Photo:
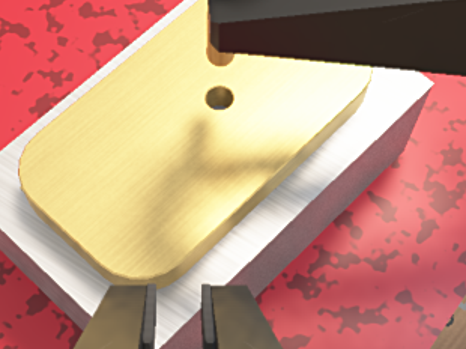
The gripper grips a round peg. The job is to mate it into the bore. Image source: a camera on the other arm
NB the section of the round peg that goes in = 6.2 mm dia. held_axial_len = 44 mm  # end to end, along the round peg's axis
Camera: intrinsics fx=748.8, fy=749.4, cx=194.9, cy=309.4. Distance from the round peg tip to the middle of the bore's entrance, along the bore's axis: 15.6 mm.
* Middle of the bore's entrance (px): [219, 97]
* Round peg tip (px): [220, 53]
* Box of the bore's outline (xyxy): [205, 86, 233, 109]
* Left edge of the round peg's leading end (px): [206, 52]
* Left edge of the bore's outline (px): [205, 97]
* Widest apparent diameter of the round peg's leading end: 29 px
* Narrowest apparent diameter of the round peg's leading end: 28 px
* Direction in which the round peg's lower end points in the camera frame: [0.01, 0.10, 1.00]
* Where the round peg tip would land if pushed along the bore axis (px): [219, 97]

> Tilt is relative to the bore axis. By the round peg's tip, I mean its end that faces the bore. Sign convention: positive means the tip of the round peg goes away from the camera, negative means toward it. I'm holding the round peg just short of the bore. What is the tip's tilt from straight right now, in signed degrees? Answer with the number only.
14.8

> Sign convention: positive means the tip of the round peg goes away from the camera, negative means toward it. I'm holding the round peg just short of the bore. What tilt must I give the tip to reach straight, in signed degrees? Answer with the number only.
-14.8
